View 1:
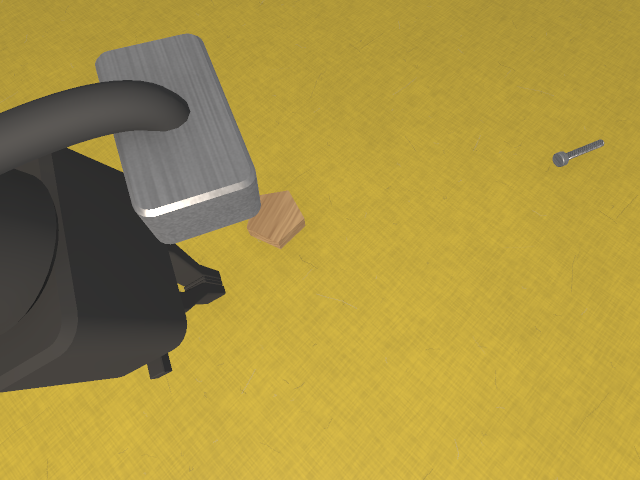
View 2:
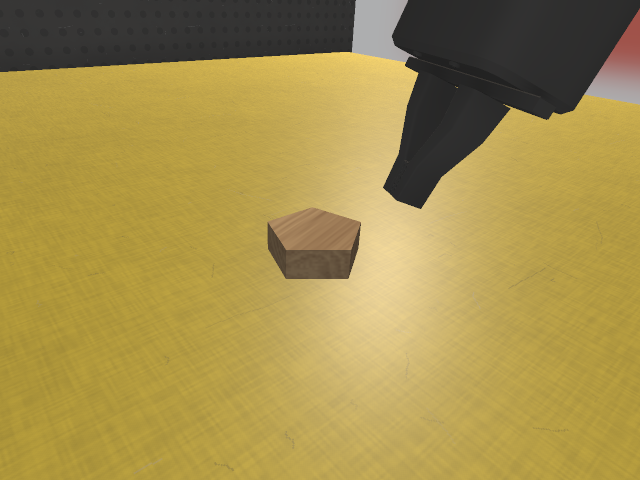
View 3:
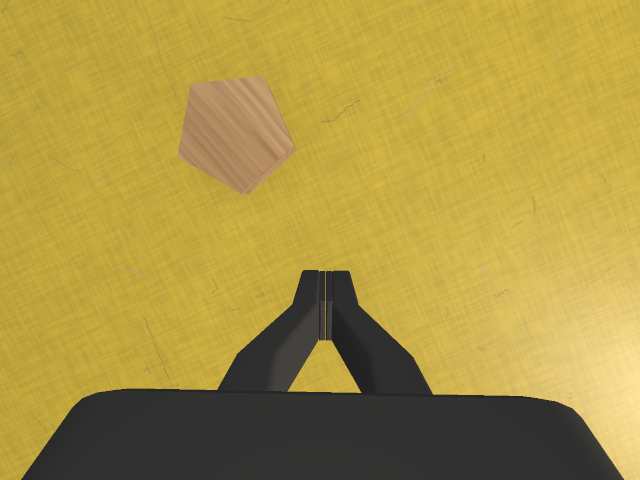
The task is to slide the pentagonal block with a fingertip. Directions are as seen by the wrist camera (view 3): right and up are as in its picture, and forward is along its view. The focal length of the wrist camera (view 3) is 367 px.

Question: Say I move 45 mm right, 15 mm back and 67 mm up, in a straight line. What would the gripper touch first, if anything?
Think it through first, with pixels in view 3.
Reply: Path of the gripper's tip: (325, 289) to (458, 99)
Height above the table: 9 mm to 17 mm
Nothing is in the way.
Answer: Nothing
